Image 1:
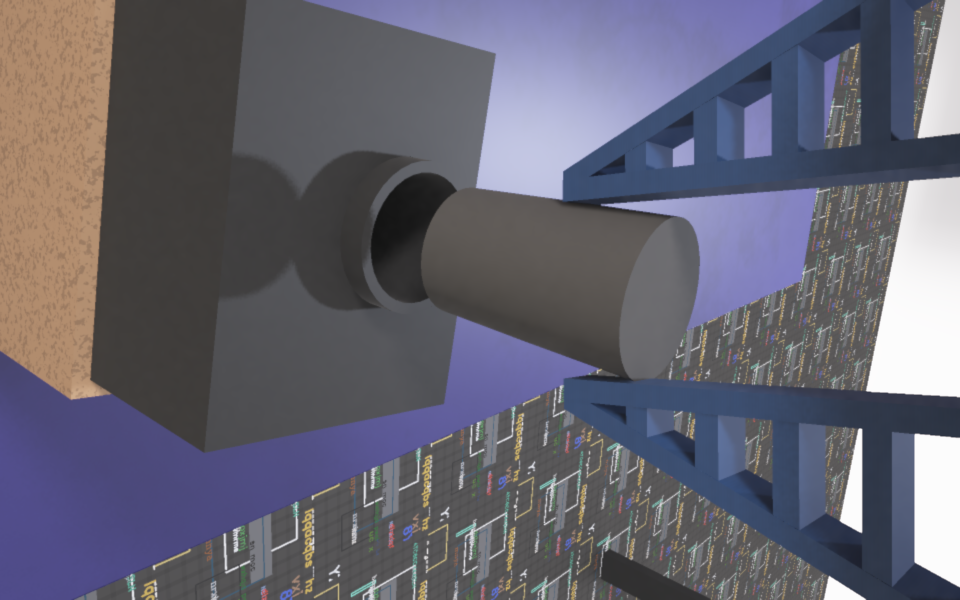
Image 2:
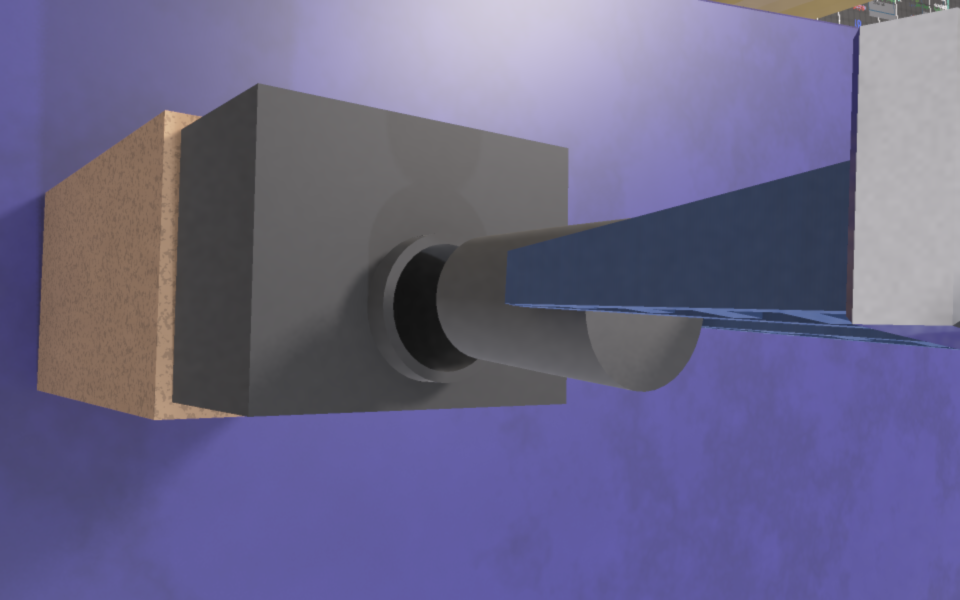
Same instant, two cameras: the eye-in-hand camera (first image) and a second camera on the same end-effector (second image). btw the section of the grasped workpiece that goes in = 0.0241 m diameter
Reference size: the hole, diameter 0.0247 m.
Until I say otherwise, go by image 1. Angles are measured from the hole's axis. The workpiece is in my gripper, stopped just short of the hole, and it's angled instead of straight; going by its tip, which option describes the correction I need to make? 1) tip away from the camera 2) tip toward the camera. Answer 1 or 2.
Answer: 1
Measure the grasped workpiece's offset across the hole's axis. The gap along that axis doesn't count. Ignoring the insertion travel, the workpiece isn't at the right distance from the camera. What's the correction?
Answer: Move it farther from the camera.
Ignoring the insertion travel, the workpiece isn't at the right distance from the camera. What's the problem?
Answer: It's too close to the camera.
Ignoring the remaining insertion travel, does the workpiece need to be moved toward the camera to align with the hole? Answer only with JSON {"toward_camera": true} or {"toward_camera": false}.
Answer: {"toward_camera": false}
